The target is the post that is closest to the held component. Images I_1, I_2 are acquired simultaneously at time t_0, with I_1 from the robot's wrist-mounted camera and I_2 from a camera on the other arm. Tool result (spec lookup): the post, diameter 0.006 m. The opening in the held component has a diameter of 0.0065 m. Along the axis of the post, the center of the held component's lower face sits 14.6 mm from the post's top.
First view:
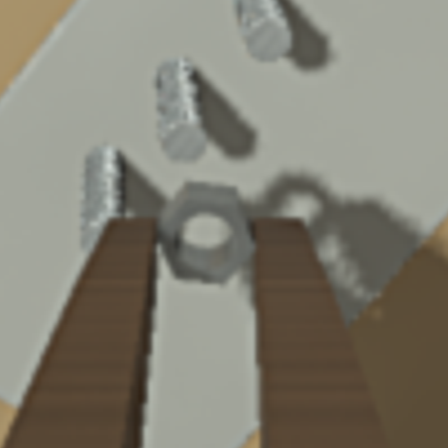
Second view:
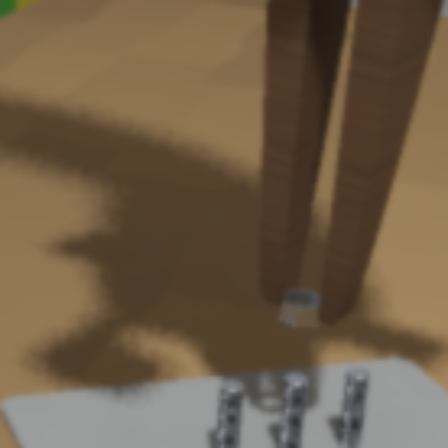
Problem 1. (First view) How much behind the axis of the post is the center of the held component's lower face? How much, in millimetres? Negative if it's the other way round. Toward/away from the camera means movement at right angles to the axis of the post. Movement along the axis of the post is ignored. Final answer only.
3
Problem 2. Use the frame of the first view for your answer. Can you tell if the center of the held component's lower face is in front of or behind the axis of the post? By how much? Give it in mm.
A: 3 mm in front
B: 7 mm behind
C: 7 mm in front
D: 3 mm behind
D
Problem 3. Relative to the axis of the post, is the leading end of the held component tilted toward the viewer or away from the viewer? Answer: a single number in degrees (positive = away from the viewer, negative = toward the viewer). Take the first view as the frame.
5
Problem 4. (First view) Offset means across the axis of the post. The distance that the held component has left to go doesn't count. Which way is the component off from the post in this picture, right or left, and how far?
Right, 1 mm
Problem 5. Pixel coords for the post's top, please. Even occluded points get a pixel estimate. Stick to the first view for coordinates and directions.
(184, 142)
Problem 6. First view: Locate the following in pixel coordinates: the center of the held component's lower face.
(206, 221)
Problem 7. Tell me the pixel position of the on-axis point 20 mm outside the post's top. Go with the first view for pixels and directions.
(195, 229)
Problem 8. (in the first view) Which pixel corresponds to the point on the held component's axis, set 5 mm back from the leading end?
(205, 242)
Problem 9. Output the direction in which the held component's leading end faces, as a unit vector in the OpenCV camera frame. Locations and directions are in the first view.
[-0.01, -0.22, 0.98]
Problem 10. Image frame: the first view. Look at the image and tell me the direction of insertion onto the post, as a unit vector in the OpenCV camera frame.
[-0.11, -0.29, 0.95]
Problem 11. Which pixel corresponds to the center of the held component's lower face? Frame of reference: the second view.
(300, 317)
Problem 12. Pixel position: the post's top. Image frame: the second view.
(296, 378)
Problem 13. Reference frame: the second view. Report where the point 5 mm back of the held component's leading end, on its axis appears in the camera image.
(303, 299)
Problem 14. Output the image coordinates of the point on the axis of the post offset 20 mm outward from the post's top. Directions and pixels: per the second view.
(304, 301)
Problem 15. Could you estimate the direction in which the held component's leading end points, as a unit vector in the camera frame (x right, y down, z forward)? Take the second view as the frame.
[-0.10, 0.82, 0.56]
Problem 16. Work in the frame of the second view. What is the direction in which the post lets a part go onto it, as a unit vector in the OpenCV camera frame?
[-0.06, 0.88, 0.47]
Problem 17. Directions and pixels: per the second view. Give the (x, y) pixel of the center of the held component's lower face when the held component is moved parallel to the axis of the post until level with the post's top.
(295, 373)
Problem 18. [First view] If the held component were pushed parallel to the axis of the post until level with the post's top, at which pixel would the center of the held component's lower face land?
(196, 159)
